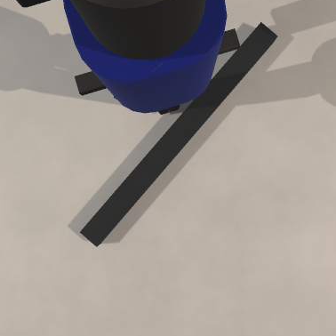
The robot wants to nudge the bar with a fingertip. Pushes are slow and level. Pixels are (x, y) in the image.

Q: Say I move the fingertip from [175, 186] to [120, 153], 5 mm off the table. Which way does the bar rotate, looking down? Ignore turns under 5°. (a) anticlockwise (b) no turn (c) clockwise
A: c

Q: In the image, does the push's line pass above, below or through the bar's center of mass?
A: Below it

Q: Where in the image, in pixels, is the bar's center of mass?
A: [180, 134]

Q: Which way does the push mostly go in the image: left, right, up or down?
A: left
